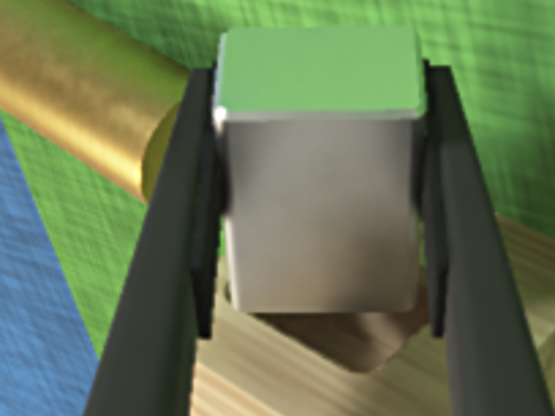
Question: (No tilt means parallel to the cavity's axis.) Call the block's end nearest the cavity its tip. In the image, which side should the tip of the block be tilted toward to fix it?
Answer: Right
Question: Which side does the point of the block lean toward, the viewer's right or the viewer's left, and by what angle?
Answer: The viewer's left, 5.1°
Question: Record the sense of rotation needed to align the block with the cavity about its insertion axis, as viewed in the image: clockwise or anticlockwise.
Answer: clockwise
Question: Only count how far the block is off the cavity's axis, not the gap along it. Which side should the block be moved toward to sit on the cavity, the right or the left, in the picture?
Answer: right
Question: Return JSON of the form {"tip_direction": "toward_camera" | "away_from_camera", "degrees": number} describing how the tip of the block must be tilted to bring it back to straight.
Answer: {"tip_direction": "toward_camera", "degrees": 7.6}
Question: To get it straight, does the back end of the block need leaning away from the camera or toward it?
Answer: Away from the camera
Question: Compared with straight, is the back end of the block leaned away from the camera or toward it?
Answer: Toward the camera
